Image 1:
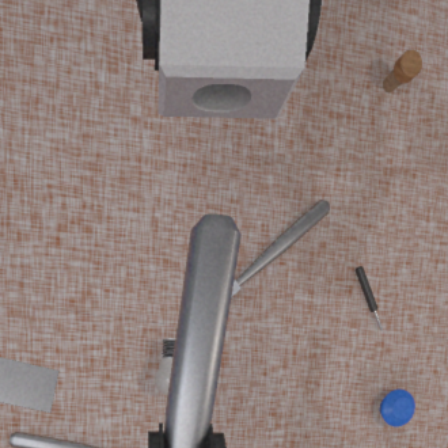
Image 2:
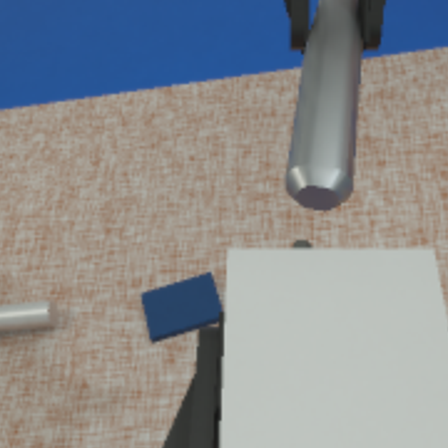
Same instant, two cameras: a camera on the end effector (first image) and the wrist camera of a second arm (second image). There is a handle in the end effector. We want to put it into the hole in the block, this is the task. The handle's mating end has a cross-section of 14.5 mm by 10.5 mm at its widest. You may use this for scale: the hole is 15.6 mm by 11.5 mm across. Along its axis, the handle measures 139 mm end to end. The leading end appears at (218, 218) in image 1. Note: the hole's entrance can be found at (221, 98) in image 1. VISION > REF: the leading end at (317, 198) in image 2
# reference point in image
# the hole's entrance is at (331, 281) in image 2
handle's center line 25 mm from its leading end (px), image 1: (204, 308)
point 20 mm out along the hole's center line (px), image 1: (218, 181)
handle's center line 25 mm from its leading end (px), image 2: (325, 127)
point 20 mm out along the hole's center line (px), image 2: (325, 208)
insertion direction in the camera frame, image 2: [0.00, 0.79, -0.62]
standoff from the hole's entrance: 28.0 mm
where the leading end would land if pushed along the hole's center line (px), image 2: (324, 297)
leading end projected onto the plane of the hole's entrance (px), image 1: (222, 108)
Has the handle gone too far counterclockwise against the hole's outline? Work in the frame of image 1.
Yes
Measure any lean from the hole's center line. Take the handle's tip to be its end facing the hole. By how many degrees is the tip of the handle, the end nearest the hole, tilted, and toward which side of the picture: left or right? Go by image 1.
7° to the right
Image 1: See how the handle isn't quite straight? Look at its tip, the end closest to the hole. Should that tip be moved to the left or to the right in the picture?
Left
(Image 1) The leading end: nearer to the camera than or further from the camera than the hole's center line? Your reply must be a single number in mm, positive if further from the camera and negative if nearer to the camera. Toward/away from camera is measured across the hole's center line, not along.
+4.4
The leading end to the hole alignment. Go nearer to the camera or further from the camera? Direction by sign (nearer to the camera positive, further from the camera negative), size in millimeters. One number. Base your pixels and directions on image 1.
+4.4
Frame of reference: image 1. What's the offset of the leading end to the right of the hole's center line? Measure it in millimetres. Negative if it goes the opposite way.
+0.4
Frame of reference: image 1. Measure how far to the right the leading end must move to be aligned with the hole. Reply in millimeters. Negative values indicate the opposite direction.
-0.4
